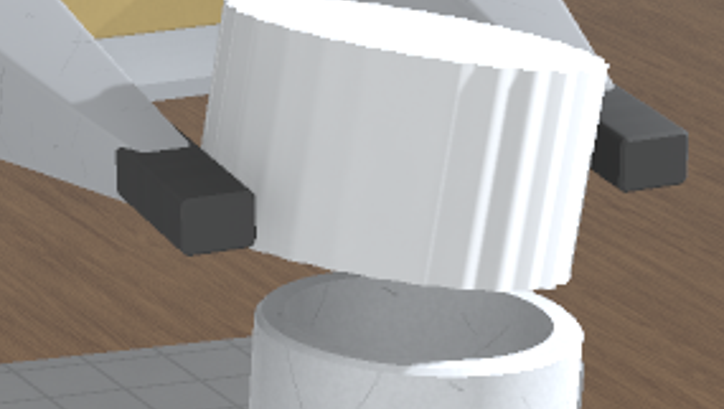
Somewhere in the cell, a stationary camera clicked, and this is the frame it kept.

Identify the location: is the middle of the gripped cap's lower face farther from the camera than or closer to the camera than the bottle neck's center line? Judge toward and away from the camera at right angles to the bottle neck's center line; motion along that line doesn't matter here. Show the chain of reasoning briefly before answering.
Bottom at (380, 245), bottle neck at (419, 316)
Gap along the axis ≈ 8.8 mm
Pushed straight on, it lands at (376, 309)
Its miss has a component of 4.5 px farther from the camera
Scale that way ≈ 2.34 px/mm
Offset = 4.5 / 2.34 = 1.9 mm
Answer: farther

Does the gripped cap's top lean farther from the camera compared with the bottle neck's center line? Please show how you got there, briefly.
If it were straight, the gripped cap would be seen about 73° from end-on
It's seen about 80° from end-on
Its top leans 80 - 73 = 7° farther from the camera, so its bottom points closer to the camera
Answer: yes

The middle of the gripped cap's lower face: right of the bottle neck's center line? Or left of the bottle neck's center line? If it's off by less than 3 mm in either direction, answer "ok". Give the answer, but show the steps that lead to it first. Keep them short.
Bottom at (380, 245), bottle neck at (419, 316)
Gap along the axis ≈ 8.8 mm
Pushed straight on, it lands at (376, 309)
Its miss has a component of 43.6 px left
Scale that way ≈ 7.66 px/mm
Offset = 43.6 / 7.66 = 5.7 mm
Answer: left

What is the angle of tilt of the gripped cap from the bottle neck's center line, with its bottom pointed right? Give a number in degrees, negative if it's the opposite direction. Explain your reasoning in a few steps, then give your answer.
Bottom at (380, 245)
20 mm back along its center line: (406, 93)
If it were straight, that would be at (390, 95)
The difference has a component of 15.2 px right
At about 7.79 px/mm, that's 15.2 / 7.79 = 2.0 mm
Its top leans asin(2.0 / 20) = 6° that way, so its bottom points left
Answer: -6
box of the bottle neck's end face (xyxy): [261, 269, 575, 367]
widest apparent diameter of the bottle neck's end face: 314 px
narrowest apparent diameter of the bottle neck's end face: 96 px
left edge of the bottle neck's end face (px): (261, 305)
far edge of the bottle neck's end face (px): (421, 270)
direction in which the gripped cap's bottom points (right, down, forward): [-0.17, 0.95, 0.25]
